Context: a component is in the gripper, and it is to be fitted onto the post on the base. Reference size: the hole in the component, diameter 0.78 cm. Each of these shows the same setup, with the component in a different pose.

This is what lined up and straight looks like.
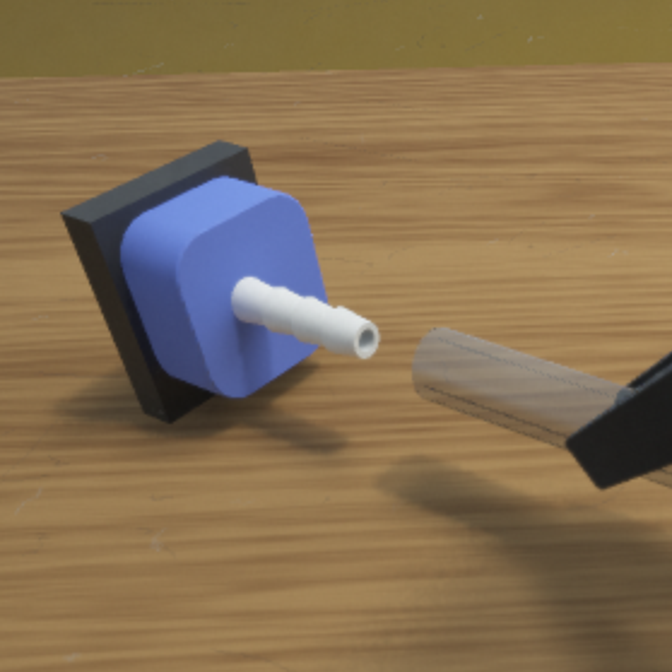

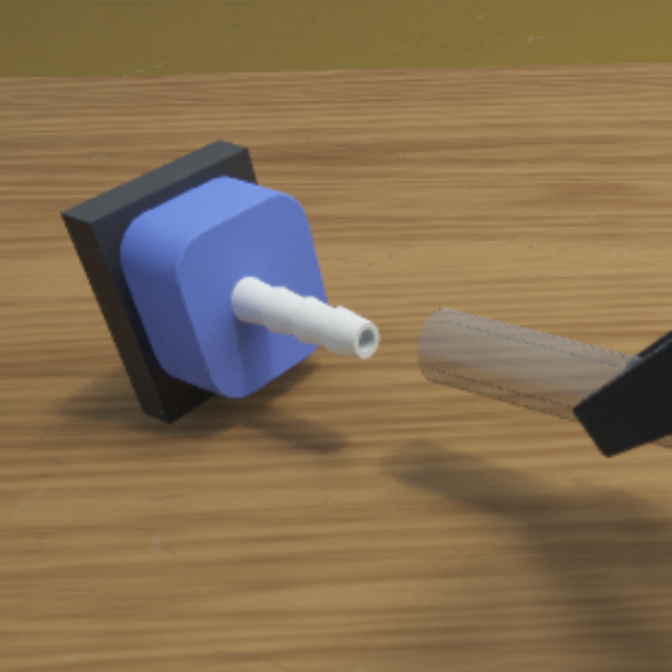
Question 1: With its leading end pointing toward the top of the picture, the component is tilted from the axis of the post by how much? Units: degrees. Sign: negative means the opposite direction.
-3
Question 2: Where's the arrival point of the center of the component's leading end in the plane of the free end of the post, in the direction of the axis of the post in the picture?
x=380, y=325

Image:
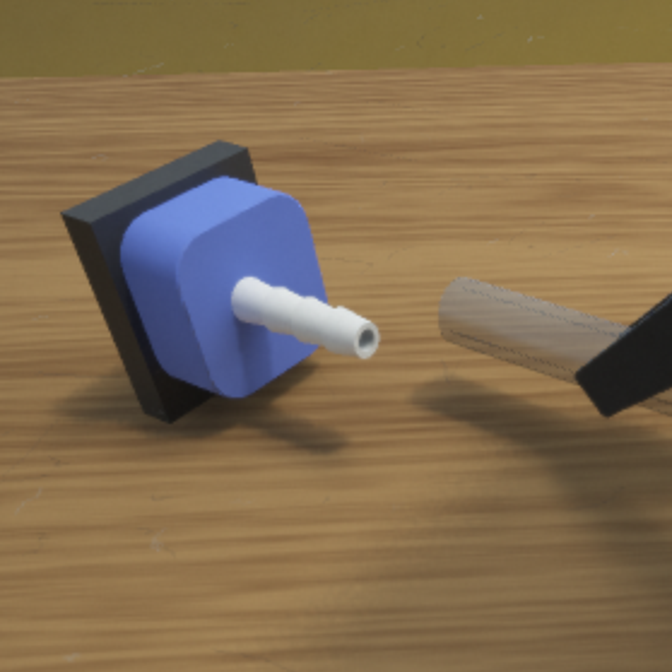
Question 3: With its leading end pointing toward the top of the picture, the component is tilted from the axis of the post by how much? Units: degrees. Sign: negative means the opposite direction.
0
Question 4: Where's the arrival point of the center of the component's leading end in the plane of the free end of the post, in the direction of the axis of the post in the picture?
x=453, y=309

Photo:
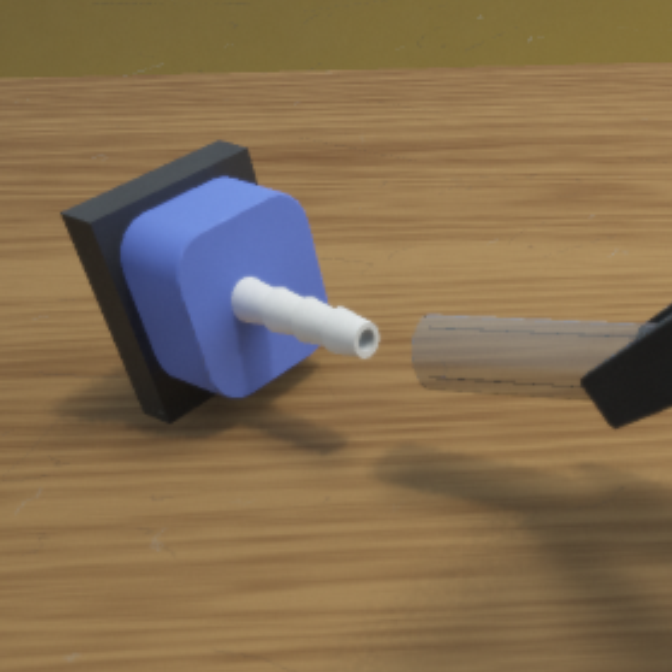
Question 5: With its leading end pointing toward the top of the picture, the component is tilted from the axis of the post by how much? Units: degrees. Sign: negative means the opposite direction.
-14
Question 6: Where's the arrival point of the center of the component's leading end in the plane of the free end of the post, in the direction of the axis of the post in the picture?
x=373, y=333

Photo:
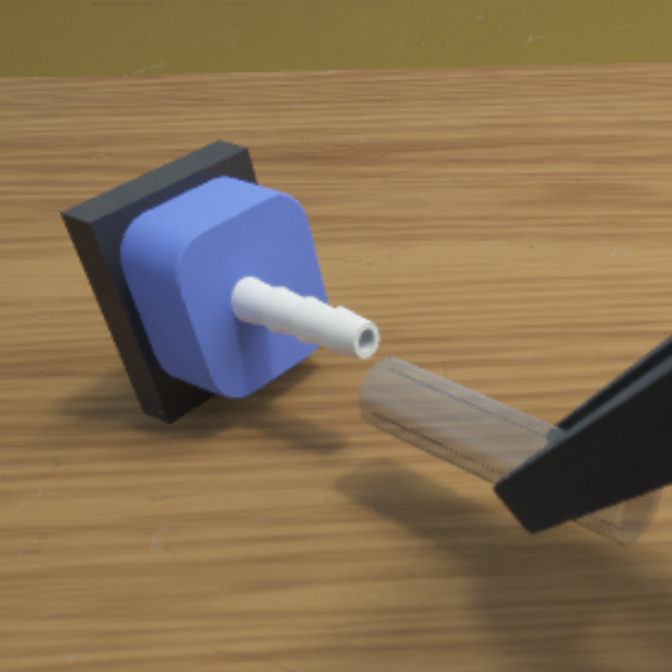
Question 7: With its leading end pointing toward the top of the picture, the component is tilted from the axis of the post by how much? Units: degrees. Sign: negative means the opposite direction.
3
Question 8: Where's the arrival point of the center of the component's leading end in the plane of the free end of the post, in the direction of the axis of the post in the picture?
x=352, y=381

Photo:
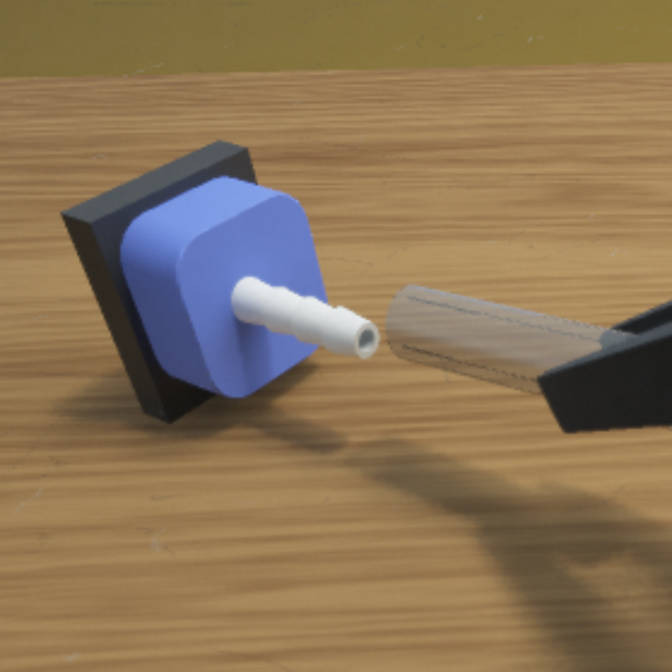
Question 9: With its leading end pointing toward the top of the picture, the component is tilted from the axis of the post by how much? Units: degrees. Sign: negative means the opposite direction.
-4
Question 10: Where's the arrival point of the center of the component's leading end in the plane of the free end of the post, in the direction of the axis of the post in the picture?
x=373, y=311
